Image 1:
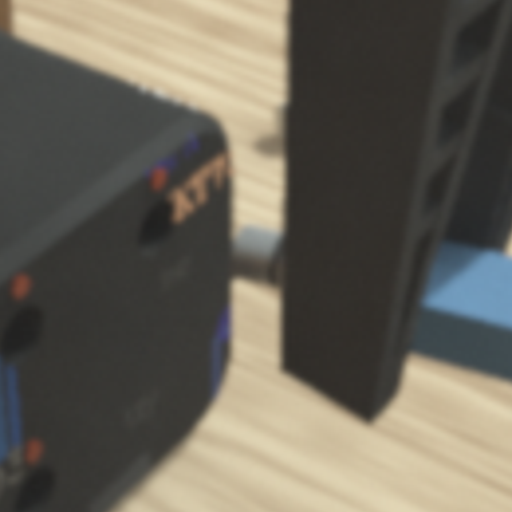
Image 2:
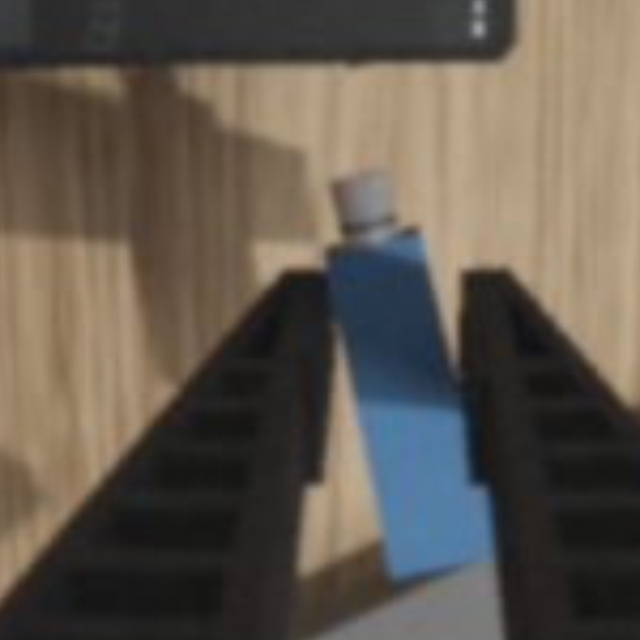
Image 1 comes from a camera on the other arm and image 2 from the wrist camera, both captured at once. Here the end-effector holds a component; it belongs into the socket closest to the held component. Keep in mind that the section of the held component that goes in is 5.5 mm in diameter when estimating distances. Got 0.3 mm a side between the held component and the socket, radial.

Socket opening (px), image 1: (157, 226)
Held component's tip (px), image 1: (240, 250)
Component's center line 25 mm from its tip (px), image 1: (493, 314)
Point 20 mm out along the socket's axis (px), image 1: (327, 301)
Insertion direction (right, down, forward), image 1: [-0.83, -0.32, 0.45]
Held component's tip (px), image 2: (356, 175)
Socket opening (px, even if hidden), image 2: (358, 61)
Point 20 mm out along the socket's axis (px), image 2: (359, 279)
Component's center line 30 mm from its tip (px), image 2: (428, 485)
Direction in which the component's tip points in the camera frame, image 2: [-0.22, -0.96, -0.20]
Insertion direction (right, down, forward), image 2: [0.00, -0.98, -0.21]
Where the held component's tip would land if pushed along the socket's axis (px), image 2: (356, 62)
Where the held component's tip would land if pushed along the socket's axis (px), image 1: (155, 213)
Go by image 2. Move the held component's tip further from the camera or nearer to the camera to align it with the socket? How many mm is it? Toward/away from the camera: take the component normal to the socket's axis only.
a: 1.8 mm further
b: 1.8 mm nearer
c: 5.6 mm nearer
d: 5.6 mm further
a
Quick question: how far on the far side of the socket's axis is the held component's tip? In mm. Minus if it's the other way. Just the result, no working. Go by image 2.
-1.8
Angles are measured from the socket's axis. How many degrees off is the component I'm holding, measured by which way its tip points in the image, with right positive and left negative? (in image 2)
-13°
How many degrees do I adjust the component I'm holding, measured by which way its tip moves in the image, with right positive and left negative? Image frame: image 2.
13°
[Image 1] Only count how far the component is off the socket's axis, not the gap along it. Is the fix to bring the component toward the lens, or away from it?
Away from the lens, 1.3 mm.
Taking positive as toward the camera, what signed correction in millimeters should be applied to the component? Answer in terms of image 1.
-1.3 mm
